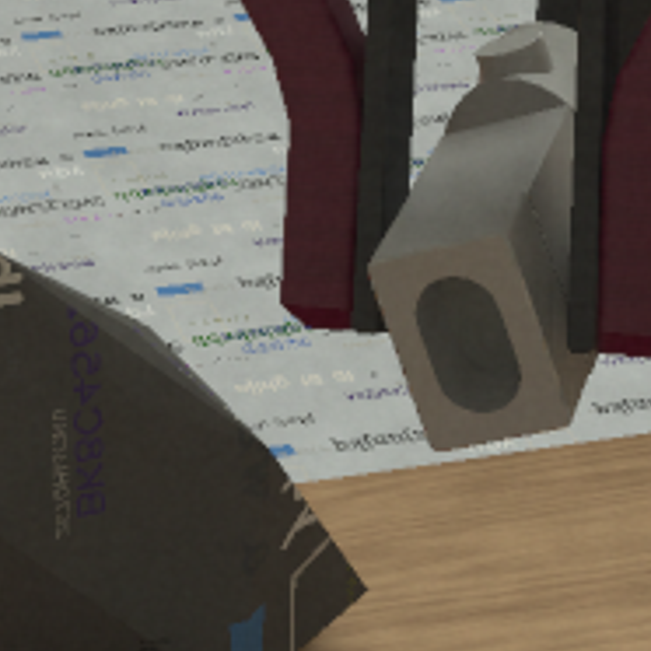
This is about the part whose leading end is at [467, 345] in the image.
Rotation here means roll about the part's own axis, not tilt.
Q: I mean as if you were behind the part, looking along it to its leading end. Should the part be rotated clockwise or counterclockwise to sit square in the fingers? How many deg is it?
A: counterclockwise, 17.9 degrees
